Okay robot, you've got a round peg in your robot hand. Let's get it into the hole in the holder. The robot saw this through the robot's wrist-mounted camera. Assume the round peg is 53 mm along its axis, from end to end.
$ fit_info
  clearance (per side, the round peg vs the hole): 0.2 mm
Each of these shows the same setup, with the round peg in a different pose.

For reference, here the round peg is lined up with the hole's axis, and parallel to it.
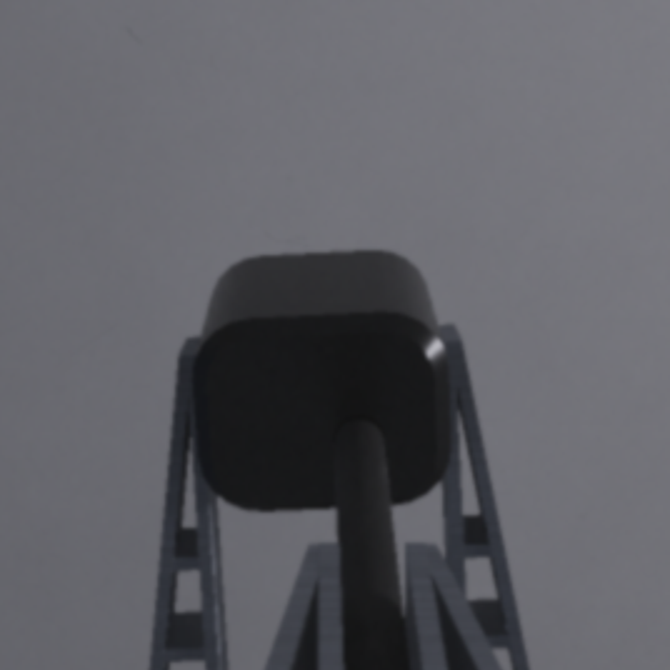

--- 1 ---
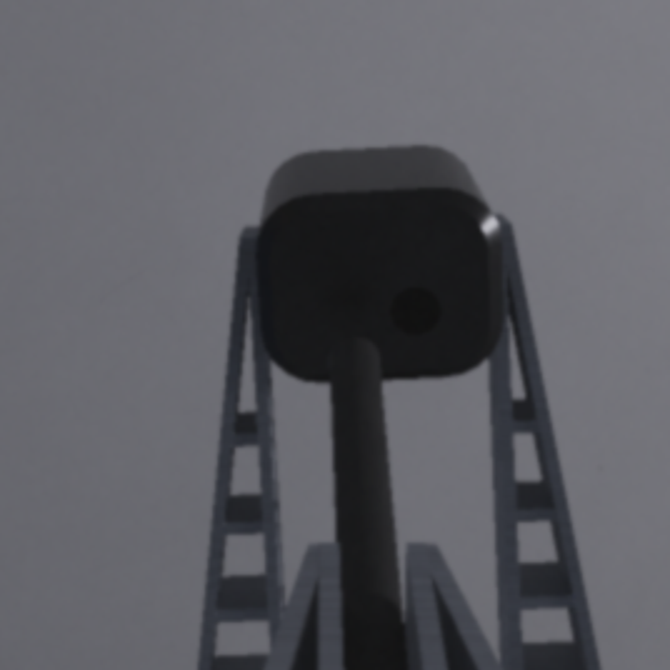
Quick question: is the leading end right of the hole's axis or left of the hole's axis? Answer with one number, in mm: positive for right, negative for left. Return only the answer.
-7.5
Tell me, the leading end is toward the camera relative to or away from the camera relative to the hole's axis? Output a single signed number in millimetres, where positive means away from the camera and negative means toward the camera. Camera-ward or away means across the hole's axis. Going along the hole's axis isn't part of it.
0.5
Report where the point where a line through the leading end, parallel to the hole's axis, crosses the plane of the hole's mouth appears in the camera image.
(351, 324)

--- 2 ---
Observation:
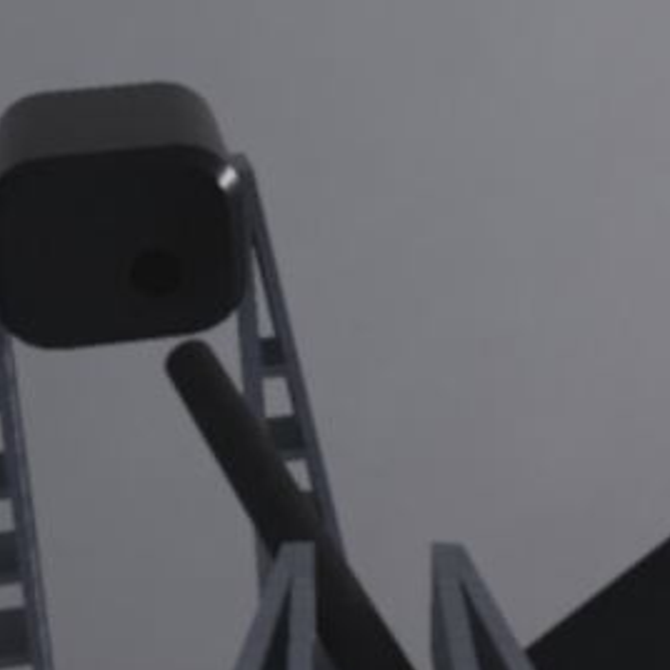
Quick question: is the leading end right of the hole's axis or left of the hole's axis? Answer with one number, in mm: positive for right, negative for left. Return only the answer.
1.6
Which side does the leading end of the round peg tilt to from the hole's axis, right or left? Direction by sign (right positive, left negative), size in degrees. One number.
-13
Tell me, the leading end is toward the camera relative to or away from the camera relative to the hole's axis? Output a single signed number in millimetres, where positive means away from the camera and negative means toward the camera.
5.7
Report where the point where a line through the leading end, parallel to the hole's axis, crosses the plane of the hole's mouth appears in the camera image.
(179, 316)

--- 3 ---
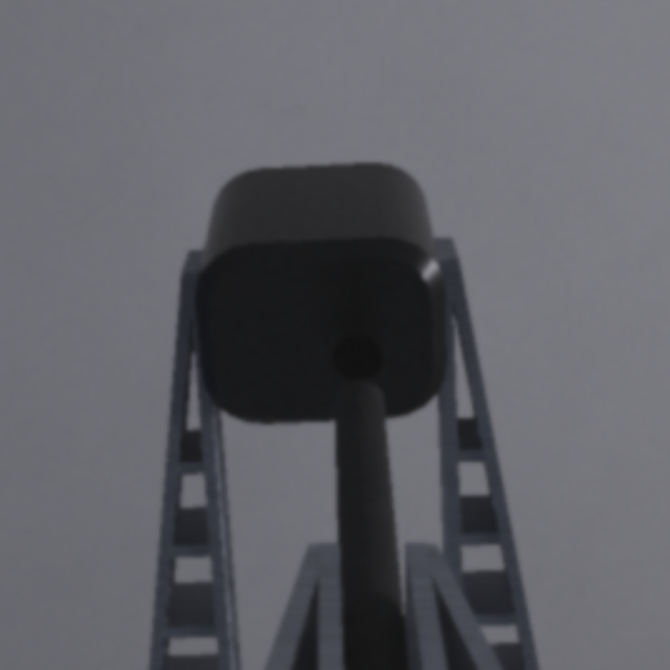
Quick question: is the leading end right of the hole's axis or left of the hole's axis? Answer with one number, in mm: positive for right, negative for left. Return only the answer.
-0.1
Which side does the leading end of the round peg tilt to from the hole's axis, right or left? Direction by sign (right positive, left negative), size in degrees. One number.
0
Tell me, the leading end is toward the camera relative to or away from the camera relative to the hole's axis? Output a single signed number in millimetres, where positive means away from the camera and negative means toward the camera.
1.4
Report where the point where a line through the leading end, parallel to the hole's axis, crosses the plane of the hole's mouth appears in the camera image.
(357, 370)

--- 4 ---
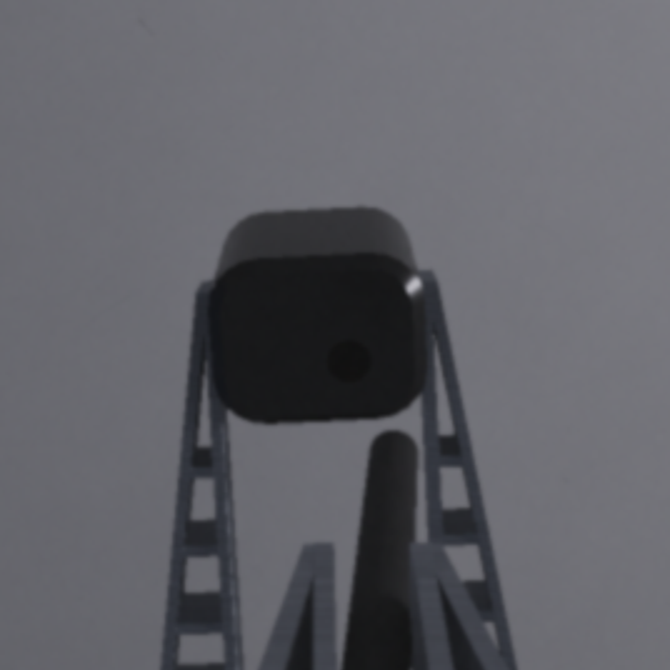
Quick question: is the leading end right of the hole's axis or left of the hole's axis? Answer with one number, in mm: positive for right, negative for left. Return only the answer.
4.3
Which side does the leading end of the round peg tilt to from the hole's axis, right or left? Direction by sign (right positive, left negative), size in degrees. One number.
5
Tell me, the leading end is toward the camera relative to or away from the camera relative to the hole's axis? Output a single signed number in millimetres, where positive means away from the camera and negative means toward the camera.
0.7
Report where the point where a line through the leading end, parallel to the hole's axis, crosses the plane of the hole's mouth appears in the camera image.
(382, 363)

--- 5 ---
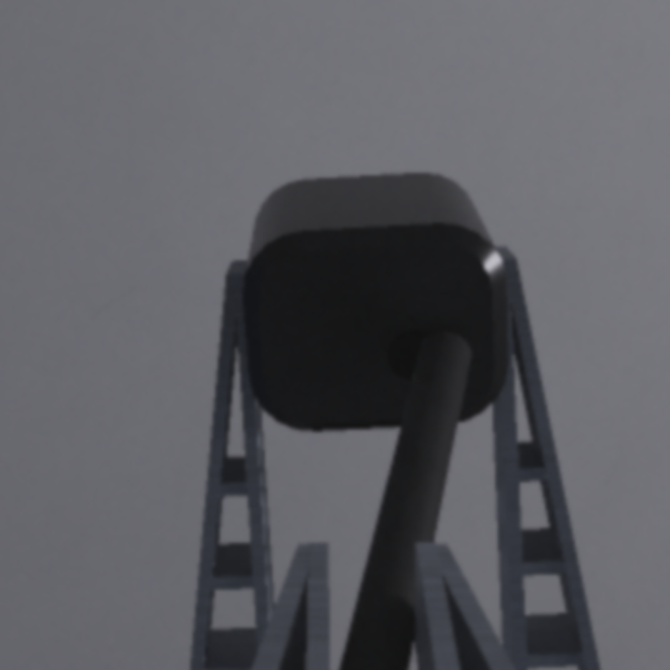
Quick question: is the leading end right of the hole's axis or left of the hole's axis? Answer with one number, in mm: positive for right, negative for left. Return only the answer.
3.4
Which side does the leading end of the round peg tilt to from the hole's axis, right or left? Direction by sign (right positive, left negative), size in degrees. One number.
16
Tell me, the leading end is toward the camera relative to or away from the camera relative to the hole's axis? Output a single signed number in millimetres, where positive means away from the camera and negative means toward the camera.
-0.2
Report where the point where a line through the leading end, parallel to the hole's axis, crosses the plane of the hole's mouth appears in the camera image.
(445, 346)

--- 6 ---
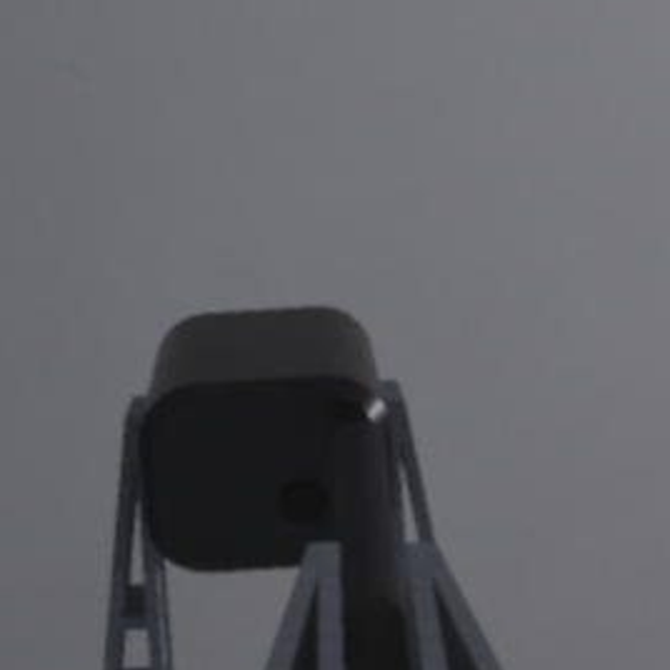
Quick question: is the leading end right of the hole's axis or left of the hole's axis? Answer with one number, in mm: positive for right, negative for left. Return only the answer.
6.8
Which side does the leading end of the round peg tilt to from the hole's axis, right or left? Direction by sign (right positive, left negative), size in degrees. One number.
2
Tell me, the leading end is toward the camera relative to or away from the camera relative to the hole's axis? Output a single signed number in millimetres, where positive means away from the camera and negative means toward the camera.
-6.9
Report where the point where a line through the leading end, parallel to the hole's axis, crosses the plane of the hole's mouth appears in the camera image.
(358, 437)

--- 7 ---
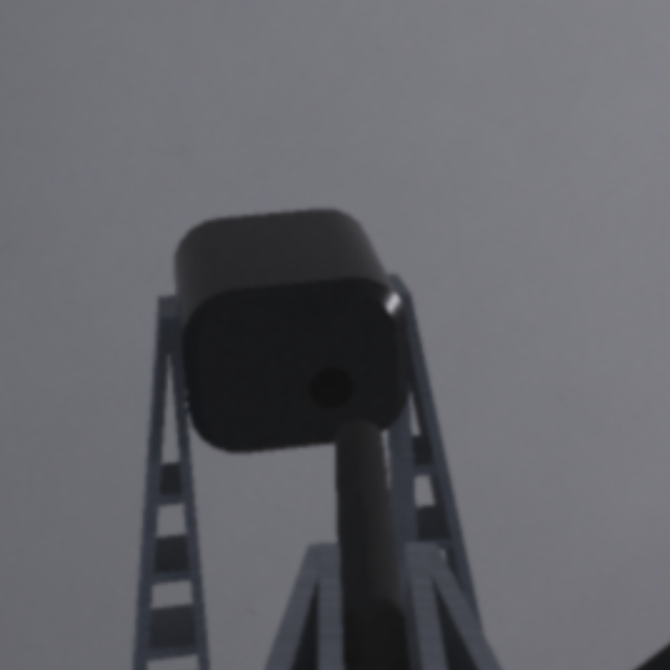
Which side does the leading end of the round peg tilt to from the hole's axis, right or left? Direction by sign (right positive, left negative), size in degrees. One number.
6
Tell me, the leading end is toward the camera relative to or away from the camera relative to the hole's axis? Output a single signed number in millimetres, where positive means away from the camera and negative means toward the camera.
-4.2
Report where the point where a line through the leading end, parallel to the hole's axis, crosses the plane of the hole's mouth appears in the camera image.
(329, 357)
